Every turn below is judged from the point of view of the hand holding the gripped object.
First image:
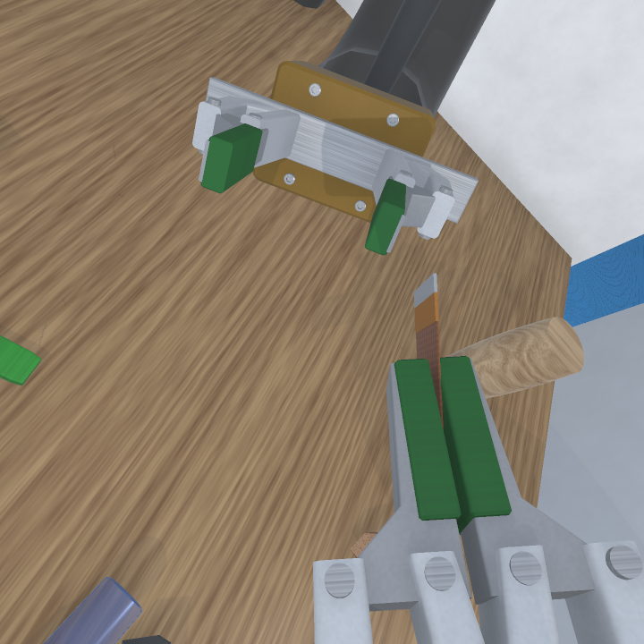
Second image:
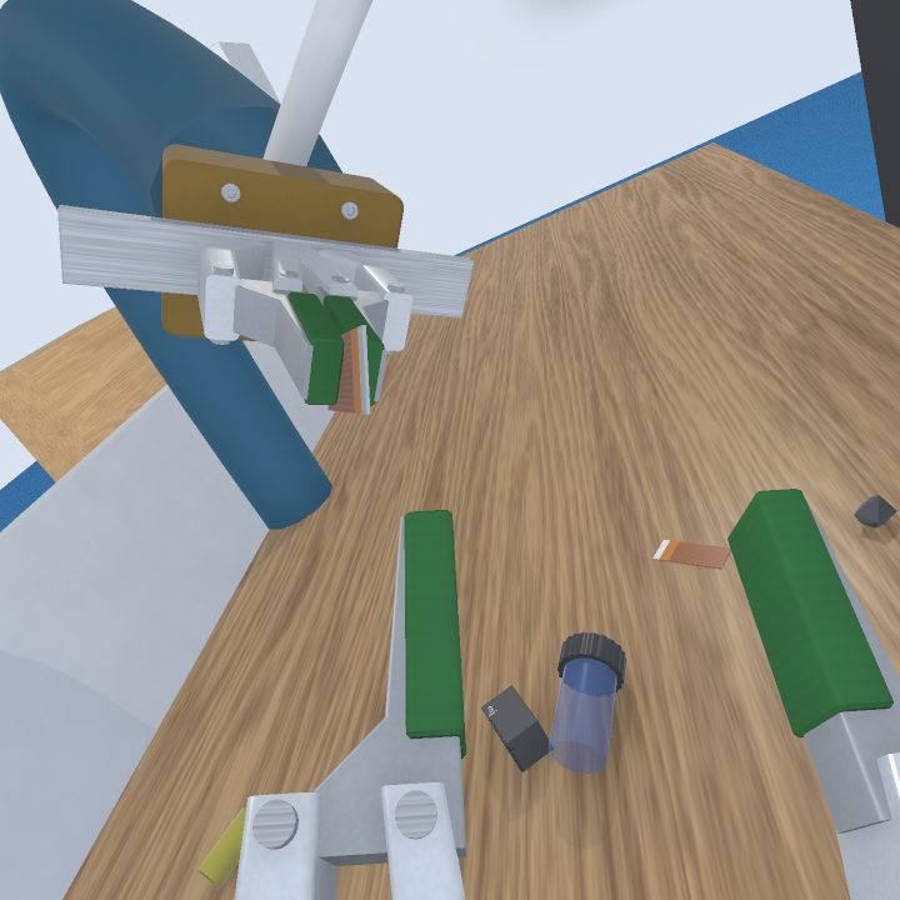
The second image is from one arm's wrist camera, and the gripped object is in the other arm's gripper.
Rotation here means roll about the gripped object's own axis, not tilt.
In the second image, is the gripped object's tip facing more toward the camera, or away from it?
Toward

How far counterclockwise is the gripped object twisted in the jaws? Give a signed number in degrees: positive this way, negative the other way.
-4.1
